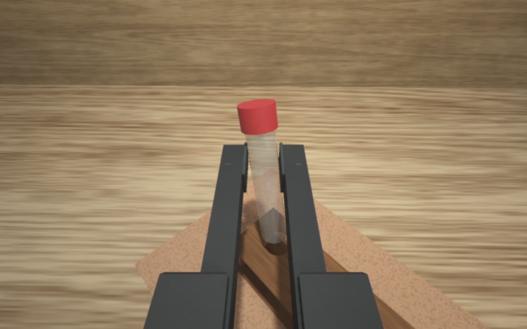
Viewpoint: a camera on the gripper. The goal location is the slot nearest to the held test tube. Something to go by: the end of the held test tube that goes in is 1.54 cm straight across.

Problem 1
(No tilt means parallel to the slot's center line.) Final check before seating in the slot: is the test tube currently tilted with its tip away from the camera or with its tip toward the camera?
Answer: It is tilted with its tip 18° toward the camera.

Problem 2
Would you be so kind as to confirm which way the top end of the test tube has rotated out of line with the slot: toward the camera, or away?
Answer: Away

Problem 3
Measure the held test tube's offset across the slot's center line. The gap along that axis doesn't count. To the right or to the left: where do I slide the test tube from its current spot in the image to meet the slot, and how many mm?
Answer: To the right, 2.3 mm

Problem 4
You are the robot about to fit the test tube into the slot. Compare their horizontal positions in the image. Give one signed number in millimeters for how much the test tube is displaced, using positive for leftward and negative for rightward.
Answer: +2.3 mm

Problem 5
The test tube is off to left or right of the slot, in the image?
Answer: Left

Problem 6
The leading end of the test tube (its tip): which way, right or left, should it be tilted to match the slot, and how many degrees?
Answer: Left, 9°

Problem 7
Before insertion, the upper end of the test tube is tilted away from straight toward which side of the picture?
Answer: Left
